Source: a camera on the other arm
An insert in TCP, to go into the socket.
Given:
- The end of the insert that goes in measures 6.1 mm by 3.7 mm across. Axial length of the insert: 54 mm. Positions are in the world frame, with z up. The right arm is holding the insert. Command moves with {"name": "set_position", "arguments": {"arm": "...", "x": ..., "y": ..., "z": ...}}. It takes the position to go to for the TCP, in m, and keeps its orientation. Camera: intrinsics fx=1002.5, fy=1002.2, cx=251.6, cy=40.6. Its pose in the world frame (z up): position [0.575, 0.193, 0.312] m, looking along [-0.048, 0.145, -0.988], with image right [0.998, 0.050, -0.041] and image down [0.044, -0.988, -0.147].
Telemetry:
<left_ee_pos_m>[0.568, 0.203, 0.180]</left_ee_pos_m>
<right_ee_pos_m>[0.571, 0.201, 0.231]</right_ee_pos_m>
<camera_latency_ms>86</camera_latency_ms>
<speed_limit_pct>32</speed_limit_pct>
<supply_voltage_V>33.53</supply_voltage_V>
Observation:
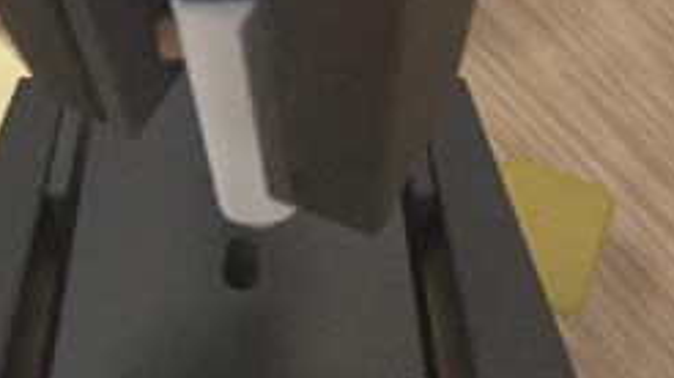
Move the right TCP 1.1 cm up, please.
{"name": "set_position", "arguments": {"arm": "right", "x": 0.571, "y": 0.201, "z": 0.242}}
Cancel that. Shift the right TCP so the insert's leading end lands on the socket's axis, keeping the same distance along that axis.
{"name": "set_position", "arguments": {"arm": "right", "x": 0.569, "y": 0.201, "z": 0.231}}
